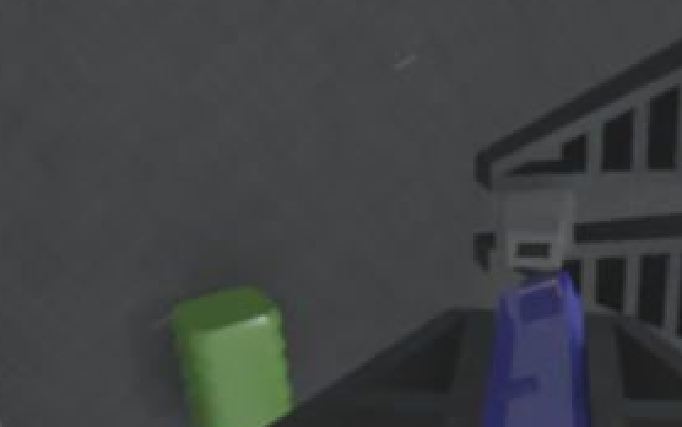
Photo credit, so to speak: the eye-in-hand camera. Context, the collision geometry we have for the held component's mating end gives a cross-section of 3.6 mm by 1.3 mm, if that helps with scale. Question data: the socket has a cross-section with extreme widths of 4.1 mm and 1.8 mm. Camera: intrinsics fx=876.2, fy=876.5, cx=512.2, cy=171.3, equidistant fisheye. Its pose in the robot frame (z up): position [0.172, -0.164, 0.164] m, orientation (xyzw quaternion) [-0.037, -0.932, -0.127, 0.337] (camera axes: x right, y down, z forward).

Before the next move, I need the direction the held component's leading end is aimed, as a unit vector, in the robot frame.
[-0.67, 0.04, -0.74]

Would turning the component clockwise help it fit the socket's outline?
Yes.

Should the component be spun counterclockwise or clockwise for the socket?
Clockwise

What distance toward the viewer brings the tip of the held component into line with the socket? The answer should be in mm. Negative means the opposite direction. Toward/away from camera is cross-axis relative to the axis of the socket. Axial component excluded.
-3.2

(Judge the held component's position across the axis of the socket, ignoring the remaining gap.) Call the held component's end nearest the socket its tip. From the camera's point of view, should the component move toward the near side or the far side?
Toward the far side.

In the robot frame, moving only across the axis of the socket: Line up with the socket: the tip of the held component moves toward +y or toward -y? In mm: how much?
3.1 mm +y

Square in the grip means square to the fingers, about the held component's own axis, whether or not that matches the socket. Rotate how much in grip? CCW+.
-21°

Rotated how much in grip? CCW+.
+21°

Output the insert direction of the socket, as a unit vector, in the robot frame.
[-0.67, 0.04, -0.74]

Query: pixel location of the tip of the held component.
(541, 276)

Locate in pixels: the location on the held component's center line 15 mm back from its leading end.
(539, 338)

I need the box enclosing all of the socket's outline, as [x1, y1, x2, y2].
[515, 242, 550, 258]

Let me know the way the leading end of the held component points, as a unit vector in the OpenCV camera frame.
[0.04, -0.22, 0.98]

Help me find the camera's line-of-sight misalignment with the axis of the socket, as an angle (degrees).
18

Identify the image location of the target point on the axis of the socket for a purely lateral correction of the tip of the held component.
(528, 306)

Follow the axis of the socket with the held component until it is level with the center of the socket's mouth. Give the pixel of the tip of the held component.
(543, 225)
